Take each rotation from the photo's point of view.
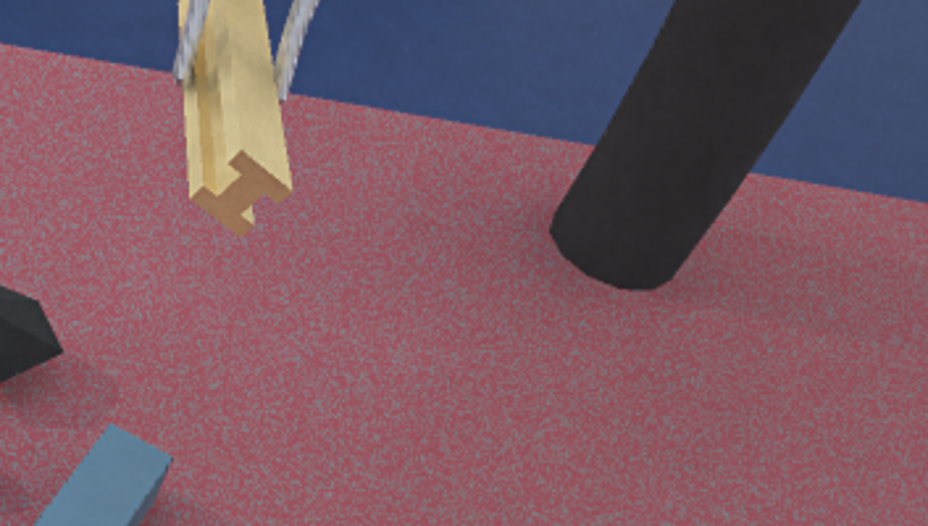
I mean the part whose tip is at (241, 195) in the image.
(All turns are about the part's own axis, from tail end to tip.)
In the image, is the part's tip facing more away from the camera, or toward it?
toward

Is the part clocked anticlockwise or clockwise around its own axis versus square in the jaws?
clockwise

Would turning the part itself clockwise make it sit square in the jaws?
no
